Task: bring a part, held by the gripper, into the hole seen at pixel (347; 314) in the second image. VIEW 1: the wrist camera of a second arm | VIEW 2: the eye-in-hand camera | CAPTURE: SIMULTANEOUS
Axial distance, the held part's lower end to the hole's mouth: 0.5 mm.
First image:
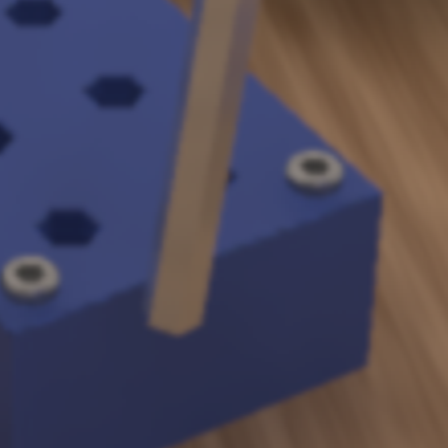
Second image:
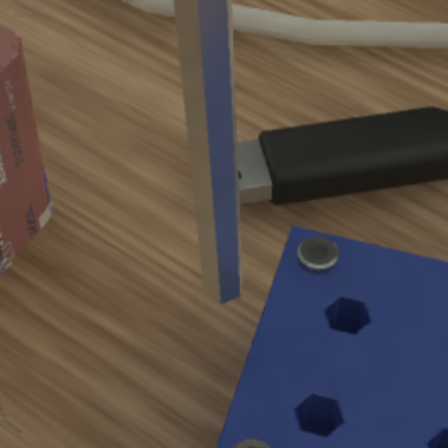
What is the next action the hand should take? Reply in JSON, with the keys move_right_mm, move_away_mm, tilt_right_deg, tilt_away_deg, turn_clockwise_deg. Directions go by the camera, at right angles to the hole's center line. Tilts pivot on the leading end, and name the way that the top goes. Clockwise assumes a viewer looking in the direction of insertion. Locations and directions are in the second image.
{"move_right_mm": 18.8, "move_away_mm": -2.6, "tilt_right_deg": 2, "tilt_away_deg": 7, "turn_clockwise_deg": -20}
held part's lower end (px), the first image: (170, 318)
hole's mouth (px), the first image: (68, 225)
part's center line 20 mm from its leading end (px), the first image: (198, 161)
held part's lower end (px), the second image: (223, 287)
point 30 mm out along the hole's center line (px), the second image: (370, 178)
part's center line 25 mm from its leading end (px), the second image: (216, 194)
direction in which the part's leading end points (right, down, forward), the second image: [0.05, 0.50, 0.87]
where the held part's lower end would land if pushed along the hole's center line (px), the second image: (223, 289)
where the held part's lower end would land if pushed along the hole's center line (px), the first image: (170, 322)
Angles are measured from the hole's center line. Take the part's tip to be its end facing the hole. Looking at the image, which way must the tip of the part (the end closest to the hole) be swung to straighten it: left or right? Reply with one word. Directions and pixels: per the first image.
right
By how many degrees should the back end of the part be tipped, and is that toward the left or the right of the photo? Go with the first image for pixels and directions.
6°, toward the left.
